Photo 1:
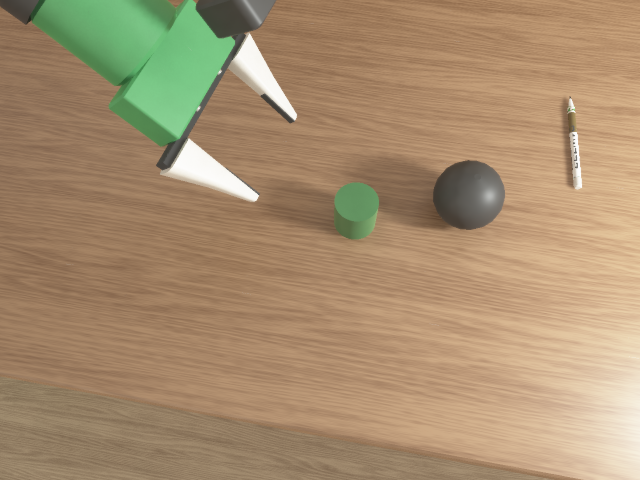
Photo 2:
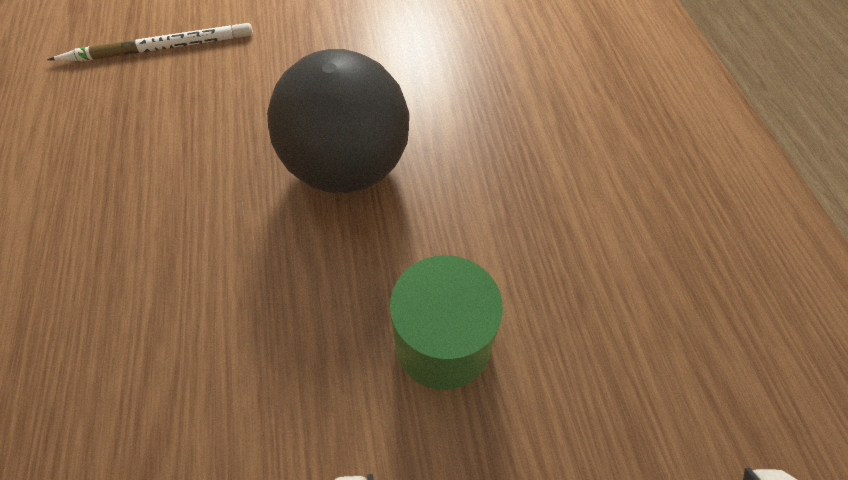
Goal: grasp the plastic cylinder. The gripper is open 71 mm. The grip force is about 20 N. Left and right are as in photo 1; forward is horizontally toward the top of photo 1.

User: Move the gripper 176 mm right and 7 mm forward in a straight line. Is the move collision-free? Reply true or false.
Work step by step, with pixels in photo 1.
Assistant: Path of the gripper's tip: (275, 157) to (499, 148)
Height above the table: 98 mm to 98 mm
Nothing is in the way.
Answer: true
